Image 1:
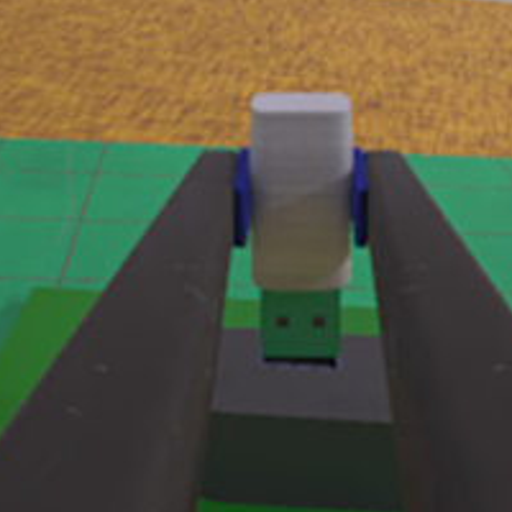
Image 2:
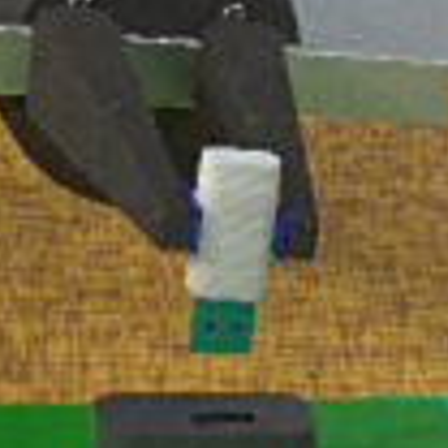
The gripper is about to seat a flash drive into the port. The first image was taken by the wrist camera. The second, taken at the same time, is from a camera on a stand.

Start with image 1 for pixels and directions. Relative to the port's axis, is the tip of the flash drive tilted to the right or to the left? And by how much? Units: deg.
Right, 4°
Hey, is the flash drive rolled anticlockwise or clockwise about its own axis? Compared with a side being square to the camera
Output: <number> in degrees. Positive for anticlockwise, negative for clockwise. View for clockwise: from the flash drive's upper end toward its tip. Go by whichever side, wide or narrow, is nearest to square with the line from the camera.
0
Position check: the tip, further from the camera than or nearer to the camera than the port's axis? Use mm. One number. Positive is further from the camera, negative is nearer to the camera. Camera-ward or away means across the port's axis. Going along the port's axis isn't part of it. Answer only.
-12.8
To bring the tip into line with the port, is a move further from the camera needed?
Yes
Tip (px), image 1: (300, 349)
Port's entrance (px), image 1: (300, 358)
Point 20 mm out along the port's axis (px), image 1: (308, 245)
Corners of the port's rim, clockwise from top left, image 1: (263, 347), (336, 352), (337, 368), (262, 364)
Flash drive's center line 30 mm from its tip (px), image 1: (300, 160)
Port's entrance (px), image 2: (223, 418)
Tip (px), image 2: (218, 351)
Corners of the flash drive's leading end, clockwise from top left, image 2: (185, 345), (246, 348), (250, 356), (189, 353)
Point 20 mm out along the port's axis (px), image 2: (228, 318)
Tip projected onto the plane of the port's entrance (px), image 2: (215, 396)
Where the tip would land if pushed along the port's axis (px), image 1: (296, 404)
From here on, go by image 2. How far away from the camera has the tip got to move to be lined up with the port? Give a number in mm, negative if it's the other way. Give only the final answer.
-12.7
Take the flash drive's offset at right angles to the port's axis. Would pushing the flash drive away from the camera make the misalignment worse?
Yes
